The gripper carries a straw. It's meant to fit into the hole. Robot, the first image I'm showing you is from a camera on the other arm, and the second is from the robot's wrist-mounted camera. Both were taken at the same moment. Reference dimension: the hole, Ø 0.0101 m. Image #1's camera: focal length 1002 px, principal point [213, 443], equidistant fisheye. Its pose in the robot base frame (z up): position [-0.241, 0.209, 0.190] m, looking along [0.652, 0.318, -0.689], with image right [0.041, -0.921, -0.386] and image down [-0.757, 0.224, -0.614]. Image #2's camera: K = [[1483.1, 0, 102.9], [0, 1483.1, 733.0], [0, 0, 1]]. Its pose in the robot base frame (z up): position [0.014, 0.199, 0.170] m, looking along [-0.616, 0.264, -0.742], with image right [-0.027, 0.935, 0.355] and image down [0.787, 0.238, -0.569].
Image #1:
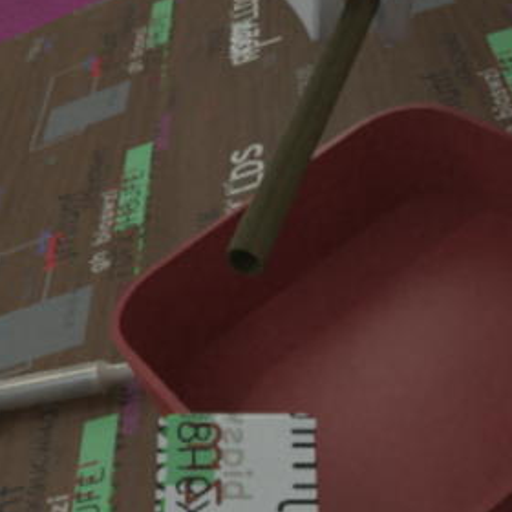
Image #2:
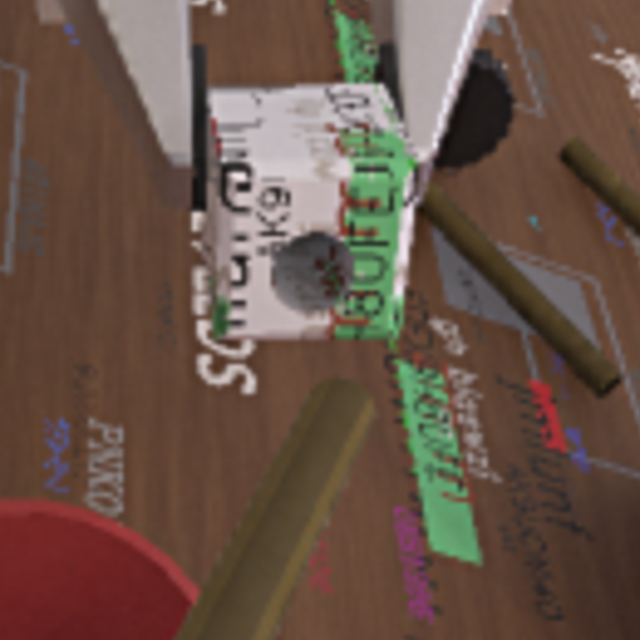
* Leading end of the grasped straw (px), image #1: [244, 262]
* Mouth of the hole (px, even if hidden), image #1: [237, 448]
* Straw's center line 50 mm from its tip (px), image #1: [324, 87]
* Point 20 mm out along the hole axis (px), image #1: [237, 342]
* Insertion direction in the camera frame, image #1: [-0.01, 0.88, -0.47]
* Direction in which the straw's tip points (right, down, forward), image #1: [-0.35, 0.83, -0.44]
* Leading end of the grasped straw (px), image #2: [339, 411]
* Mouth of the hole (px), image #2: [312, 273]
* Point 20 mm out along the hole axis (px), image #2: [333, 345]
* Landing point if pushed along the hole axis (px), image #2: [301, 268]
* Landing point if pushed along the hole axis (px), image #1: [246, 446]

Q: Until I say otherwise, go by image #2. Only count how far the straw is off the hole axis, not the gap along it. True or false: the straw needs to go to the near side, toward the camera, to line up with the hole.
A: False

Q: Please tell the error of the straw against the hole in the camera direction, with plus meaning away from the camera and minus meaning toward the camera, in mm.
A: -1.0 mm
